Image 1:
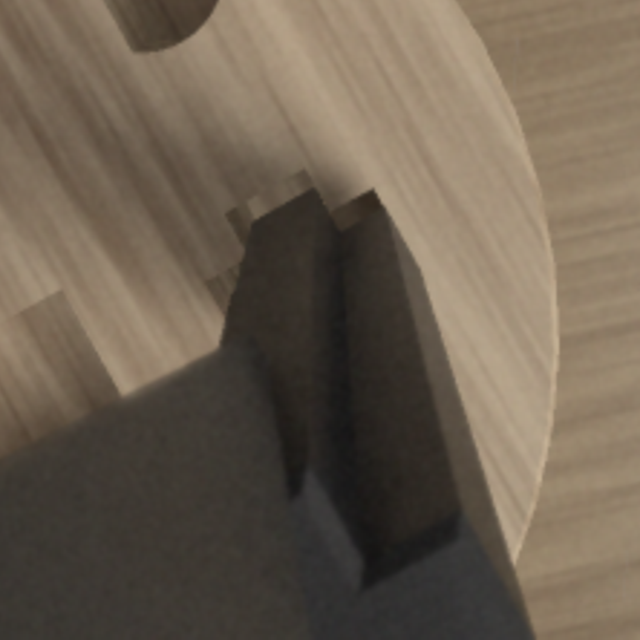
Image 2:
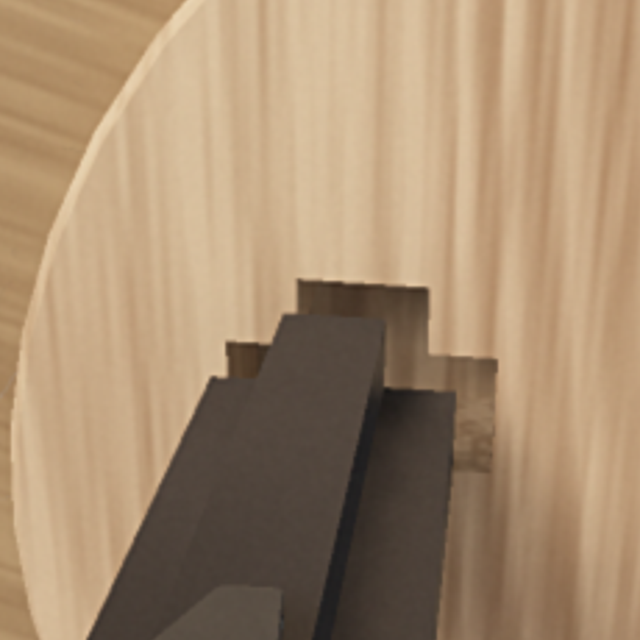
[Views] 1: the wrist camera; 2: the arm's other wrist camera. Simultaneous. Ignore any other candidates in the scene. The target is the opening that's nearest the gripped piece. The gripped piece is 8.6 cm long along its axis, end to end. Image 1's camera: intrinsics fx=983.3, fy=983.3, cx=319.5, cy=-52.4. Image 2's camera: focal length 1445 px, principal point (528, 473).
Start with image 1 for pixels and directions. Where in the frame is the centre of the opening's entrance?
(311, 275)

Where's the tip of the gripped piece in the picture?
(326, 278)

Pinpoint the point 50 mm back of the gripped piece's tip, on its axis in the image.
(329, 433)

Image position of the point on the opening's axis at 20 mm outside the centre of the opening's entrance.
(310, 321)

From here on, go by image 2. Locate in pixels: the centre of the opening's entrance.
(361, 408)

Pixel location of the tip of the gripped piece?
(334, 424)

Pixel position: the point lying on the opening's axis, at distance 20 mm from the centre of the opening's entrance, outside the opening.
(342, 489)

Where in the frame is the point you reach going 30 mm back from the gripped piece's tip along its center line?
(298, 559)

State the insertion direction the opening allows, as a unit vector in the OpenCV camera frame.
[0.00, -0.47, 0.88]

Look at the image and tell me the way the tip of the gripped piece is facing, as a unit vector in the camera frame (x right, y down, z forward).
[0.00, -0.47, 0.88]

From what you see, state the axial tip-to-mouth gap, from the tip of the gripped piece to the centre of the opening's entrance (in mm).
5 mm

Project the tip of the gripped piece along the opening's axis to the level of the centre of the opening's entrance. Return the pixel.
(339, 406)

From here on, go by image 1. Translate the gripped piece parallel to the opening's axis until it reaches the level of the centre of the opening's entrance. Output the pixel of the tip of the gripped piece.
(326, 268)

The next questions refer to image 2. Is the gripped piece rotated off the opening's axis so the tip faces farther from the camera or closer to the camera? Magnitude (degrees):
0 degrees

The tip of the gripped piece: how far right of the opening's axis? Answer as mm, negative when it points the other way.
-3

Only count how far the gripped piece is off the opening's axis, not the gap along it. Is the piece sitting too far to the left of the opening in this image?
Yes

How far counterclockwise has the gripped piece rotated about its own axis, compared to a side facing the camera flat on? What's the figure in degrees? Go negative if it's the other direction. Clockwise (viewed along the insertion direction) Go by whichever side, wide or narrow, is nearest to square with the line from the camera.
13
